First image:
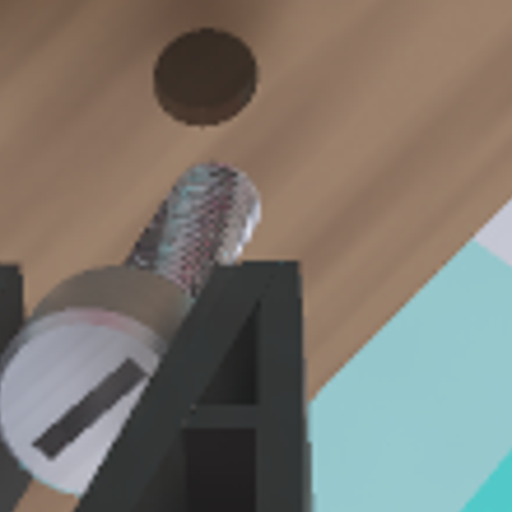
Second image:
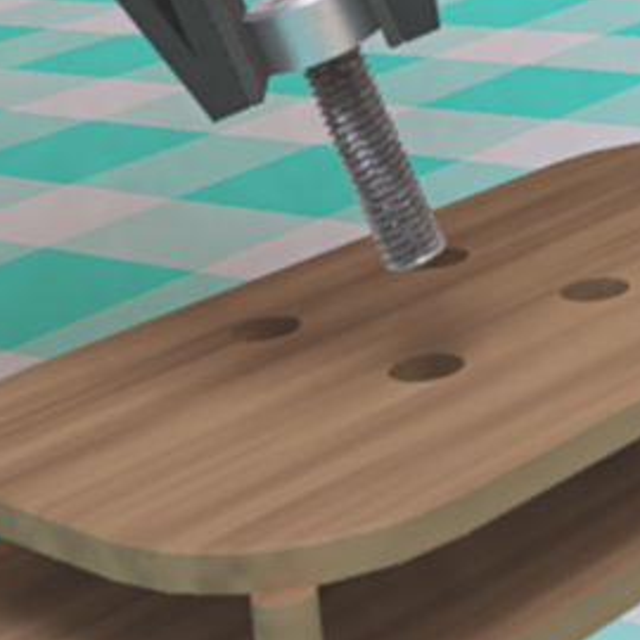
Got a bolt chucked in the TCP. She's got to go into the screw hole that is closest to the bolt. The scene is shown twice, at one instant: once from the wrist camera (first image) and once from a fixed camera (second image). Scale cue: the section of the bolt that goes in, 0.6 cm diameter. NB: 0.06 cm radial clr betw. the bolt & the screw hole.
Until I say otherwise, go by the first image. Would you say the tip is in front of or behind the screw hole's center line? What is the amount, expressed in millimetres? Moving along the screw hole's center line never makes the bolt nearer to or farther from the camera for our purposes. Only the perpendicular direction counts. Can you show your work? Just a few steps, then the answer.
The first image: tip at (217, 201), screw hole at (205, 77)
The second image: tip at (416, 256), screw hole at (426, 367)
Let g be the gap along the axis, d the offset away from the first image's camera, and s the offset to the right in the first image
s ≈ 0.1 mm
In the first image it looks 8.1 mm out along the axis: 0.35 g + 0.94 d = 8.1
In the second image it looks 10.0 mm out along the axis: 0.94 g - 0.34 d = 10.0
Solving: g = 12.1 mm, d = 4.1 mm
=> 4.1 mm behind
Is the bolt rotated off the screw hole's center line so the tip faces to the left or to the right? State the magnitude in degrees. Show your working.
Tip at (217, 201)
20 mm back along its center line: (127, 347)
If it were straight, that would be at (228, 339)
The difference has a component of 101.8 px to the left
At about 17.82 px/mm, that's 101.8 / 17.82 = 5.7 mm
Its rear end leans asin(5.7 / 20) = 17° that way, so its tip points to the right
=> 17° right
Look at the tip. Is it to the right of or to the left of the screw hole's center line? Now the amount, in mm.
0.1 mm right
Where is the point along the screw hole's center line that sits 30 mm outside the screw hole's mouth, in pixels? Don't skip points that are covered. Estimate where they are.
(220, 258)
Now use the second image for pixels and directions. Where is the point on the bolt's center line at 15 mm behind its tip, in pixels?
(353, 109)
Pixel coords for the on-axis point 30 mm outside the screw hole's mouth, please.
(394, 56)
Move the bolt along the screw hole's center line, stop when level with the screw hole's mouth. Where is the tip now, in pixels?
(429, 383)
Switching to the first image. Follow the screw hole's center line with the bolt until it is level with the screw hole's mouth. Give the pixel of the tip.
(211, 132)
